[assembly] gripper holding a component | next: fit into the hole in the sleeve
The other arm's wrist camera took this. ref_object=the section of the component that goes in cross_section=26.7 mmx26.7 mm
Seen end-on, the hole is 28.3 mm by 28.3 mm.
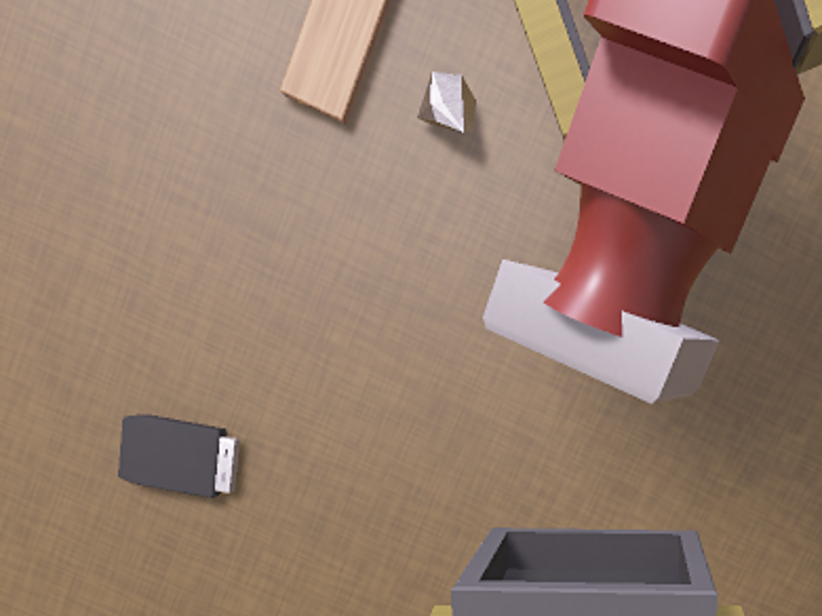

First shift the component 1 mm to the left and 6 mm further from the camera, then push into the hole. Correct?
Not yet. That move goes the wrong way. Tilt the component's rear end 21° to the left and 5° further from the camera, pivoting on its tip. Twist it 16° anticlockwise, as seen from its rear end. Shift the component 1 mm to the left and 6 mm nearer to the camera. Then guide it straight in.

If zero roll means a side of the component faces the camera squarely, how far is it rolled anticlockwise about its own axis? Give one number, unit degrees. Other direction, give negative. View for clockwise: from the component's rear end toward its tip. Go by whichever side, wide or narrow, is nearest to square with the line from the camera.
-16

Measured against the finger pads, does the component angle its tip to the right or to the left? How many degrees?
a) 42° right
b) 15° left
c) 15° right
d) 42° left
d

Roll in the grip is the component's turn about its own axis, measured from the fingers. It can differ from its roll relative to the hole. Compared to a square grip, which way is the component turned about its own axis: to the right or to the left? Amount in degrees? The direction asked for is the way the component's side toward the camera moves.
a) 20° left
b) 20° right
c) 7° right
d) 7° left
a

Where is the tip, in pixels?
[595, 364]

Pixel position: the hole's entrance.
[589, 555]

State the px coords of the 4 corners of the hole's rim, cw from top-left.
[507, 531], [679, 534], [691, 584], [478, 580]

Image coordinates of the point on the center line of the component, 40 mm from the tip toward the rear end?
[706, 80]

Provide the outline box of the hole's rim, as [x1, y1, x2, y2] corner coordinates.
[478, 531, 691, 584]

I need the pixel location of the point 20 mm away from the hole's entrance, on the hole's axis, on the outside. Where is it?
[590, 419]

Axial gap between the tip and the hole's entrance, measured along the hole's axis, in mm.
27 mm

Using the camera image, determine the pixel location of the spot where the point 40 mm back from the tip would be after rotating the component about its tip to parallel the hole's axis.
[597, 63]

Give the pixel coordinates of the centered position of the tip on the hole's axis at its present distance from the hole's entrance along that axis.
[590, 366]

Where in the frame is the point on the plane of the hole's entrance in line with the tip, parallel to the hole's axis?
[594, 545]
